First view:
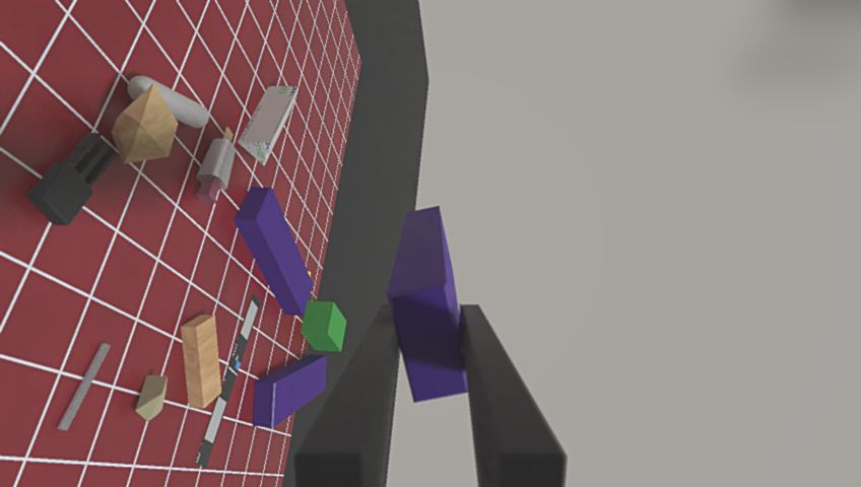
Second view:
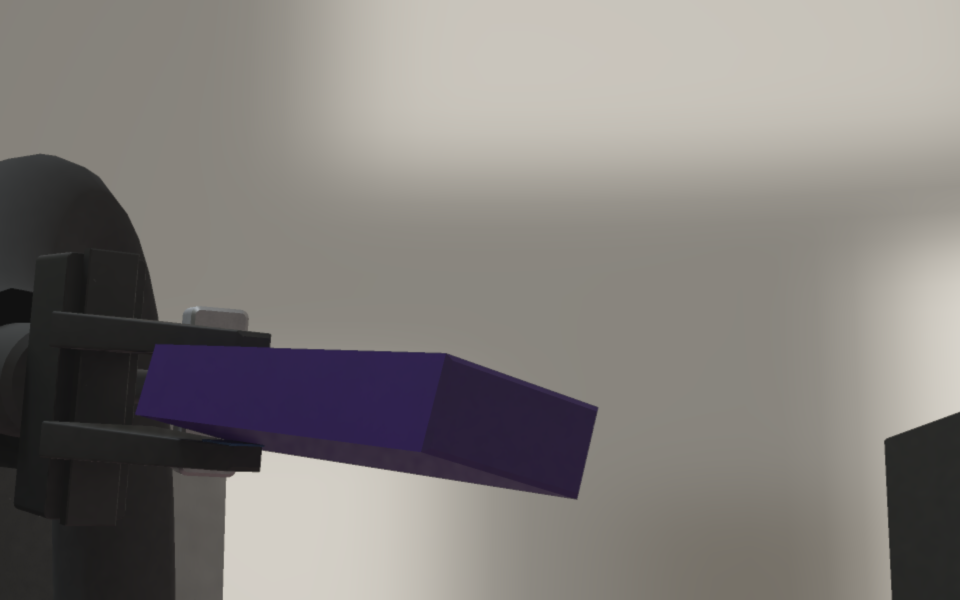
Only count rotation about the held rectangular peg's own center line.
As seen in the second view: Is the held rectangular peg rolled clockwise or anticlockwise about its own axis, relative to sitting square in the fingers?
clockwise

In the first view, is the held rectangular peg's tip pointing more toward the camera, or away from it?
away
